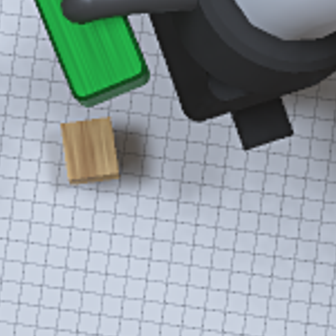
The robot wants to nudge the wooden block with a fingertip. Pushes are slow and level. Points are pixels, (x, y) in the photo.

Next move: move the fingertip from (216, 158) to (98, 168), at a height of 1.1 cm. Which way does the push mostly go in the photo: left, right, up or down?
left

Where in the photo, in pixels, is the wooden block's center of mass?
(90, 151)

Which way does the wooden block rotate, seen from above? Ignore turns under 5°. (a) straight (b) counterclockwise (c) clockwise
c
